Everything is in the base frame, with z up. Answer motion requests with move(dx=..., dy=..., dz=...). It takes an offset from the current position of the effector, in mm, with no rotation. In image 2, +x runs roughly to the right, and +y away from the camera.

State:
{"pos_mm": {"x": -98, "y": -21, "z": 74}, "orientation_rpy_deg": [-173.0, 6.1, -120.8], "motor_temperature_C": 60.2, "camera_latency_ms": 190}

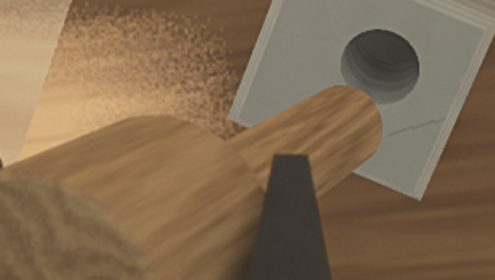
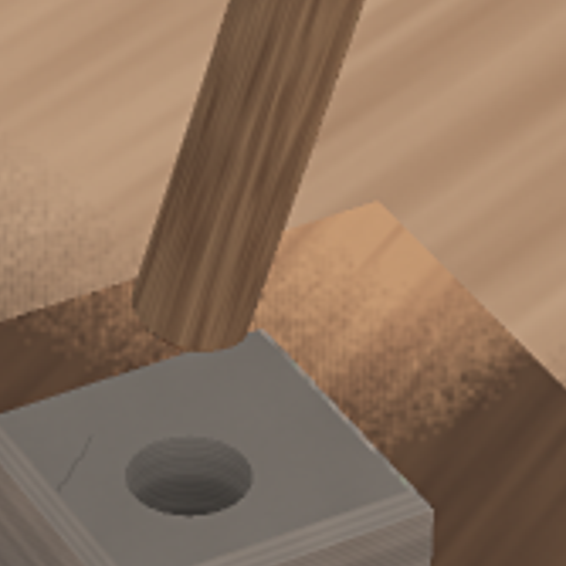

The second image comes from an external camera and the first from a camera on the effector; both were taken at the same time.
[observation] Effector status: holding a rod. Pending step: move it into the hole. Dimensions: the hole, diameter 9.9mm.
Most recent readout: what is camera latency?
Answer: 190 ms
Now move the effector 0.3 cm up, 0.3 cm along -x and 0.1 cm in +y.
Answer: move(dx=-3, dy=1, dz=3)
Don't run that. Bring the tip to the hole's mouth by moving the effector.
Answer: move(dx=1, dy=-3, dz=-13)
